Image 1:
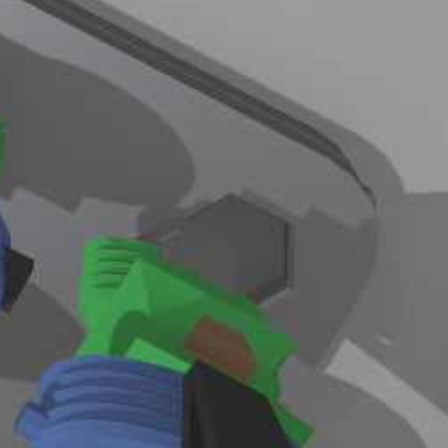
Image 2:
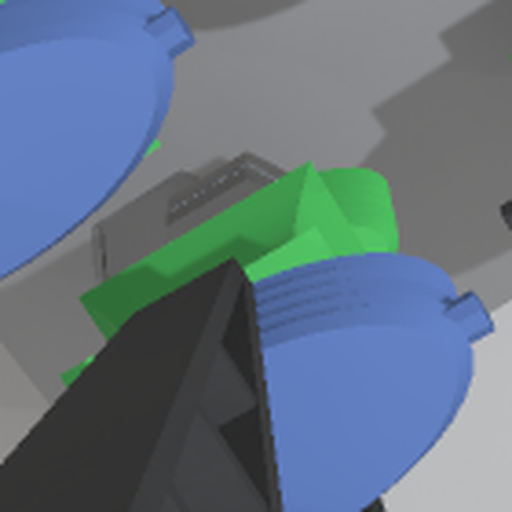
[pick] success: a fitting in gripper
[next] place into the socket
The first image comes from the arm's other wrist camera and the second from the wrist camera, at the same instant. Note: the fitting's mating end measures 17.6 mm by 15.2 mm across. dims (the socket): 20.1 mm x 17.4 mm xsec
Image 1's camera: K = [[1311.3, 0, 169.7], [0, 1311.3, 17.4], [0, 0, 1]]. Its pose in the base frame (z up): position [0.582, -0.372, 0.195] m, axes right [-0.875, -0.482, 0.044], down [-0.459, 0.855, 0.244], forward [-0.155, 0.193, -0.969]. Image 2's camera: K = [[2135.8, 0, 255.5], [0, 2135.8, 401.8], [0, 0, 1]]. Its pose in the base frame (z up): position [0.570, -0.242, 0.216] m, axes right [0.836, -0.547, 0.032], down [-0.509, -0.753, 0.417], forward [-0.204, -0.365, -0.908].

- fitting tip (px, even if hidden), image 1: (177, 268)
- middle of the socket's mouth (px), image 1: (231, 261)
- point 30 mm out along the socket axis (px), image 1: (252, 360)
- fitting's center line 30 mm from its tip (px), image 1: (182, 384)
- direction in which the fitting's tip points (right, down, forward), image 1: [-0.02, -0.29, 0.96]
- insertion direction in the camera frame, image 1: [-0.04, -0.24, 0.97]
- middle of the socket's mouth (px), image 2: (189, 272)
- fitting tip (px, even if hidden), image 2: (249, 235)
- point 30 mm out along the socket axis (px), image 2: (190, 394)
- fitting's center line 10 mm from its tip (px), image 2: (249, 268)
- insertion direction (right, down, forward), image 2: [-0.03, -0.42, 0.91]
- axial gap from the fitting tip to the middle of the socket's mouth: 7 mm
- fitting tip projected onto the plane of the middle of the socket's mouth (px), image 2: (247, 211)
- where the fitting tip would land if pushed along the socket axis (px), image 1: (174, 248)

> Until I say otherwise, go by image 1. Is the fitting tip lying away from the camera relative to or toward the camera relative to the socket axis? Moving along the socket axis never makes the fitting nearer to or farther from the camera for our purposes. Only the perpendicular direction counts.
toward

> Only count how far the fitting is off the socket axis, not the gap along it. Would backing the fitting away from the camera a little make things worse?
No

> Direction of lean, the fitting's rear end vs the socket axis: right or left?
left

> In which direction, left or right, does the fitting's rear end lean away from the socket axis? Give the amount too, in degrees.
left, 2°

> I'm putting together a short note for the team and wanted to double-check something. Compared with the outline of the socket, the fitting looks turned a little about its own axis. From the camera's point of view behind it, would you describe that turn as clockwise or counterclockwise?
Clockwise

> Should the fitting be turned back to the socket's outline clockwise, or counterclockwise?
counterclockwise

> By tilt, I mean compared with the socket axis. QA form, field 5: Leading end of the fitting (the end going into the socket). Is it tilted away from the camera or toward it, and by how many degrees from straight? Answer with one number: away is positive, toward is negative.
-3°

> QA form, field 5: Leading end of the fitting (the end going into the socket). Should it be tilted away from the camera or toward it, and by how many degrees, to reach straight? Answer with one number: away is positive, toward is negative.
3°

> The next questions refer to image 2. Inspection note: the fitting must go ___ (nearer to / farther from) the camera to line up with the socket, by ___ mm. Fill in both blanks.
Farther from, 6 mm

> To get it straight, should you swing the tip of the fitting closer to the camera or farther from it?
closer

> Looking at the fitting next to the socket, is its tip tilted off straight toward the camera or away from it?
Its tip is tilted off away from the camera.
